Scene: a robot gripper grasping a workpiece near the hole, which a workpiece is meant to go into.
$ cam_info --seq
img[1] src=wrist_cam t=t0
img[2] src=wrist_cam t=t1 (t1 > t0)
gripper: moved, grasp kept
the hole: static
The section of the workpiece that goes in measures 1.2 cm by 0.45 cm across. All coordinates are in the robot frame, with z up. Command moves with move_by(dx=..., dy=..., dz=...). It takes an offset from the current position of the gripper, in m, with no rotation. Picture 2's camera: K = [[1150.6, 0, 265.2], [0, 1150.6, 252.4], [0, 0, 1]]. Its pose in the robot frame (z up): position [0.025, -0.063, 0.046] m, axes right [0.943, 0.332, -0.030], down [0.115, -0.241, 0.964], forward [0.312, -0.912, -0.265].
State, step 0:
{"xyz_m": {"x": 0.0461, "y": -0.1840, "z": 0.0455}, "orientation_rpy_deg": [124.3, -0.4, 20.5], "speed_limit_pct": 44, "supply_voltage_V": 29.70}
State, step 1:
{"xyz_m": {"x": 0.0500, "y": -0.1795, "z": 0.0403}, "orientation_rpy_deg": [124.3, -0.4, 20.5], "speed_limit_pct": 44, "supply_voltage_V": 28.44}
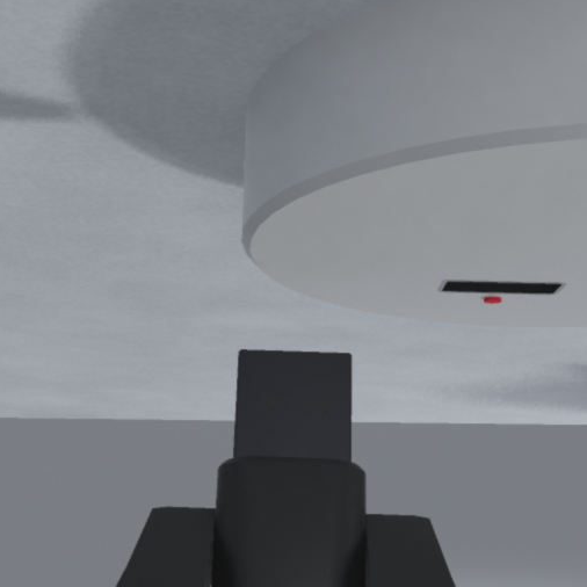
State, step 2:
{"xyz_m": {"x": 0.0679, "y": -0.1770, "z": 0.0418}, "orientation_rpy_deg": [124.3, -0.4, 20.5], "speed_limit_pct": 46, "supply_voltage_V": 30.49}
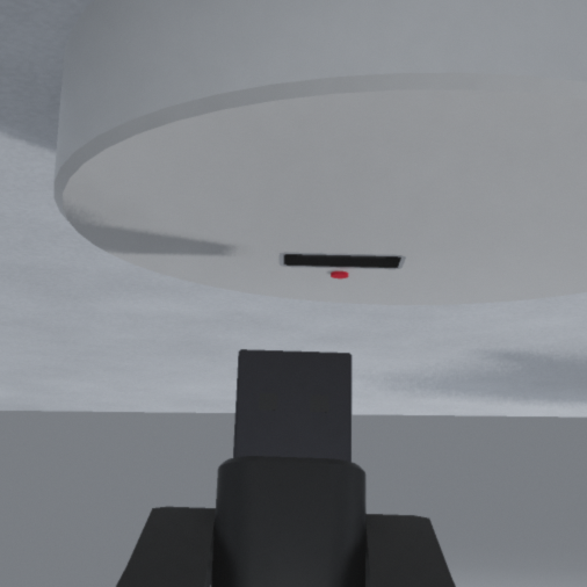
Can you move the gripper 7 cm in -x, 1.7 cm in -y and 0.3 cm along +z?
move_by(dx=-0.0700, dy=-0.0170, dz=0.0030)
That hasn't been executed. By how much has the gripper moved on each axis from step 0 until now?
{"x": 0.0218, "y": 0.0070, "z": -0.0037}
